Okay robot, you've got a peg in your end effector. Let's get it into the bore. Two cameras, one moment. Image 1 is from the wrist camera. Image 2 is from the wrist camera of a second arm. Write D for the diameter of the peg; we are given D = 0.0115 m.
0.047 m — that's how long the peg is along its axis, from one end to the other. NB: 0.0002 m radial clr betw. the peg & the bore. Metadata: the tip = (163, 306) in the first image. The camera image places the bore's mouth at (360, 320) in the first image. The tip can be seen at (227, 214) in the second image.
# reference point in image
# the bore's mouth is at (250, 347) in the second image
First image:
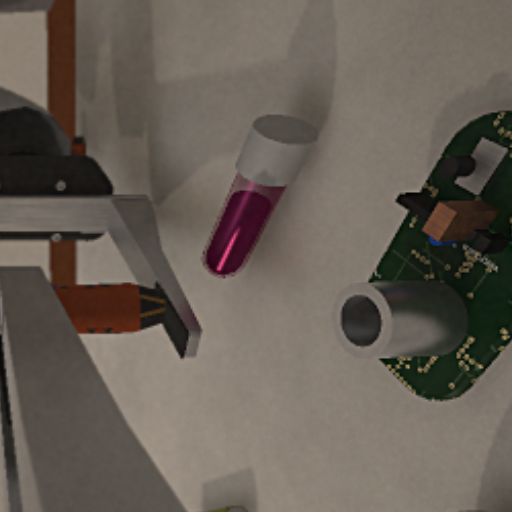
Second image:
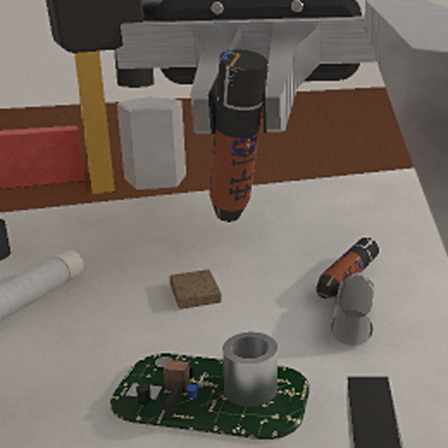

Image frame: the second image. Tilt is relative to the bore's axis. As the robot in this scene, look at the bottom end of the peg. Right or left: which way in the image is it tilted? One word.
left
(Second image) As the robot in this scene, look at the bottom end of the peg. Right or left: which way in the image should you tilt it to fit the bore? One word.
right
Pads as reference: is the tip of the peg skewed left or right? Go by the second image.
Left
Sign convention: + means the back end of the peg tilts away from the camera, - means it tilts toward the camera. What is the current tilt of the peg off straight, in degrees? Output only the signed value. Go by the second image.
-16
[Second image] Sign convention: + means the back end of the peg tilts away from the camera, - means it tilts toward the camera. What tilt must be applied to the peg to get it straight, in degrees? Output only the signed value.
+16
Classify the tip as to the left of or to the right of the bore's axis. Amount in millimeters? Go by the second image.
Left, 6 mm
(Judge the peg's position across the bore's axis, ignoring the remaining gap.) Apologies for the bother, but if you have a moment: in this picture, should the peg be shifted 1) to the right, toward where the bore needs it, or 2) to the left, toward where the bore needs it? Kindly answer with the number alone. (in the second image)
1
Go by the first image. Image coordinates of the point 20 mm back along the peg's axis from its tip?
(72, 309)
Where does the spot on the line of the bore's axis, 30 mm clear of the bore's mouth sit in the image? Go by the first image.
(229, 326)
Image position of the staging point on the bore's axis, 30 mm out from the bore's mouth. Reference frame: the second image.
(248, 262)
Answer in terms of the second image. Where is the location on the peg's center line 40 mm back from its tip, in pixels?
(241, 86)
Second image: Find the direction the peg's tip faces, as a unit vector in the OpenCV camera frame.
[-0.15, 0.78, 0.61]
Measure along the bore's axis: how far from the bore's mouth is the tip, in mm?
46 mm
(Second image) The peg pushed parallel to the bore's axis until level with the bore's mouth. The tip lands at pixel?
(232, 348)
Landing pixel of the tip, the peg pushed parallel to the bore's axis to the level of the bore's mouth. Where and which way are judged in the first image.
(366, 298)
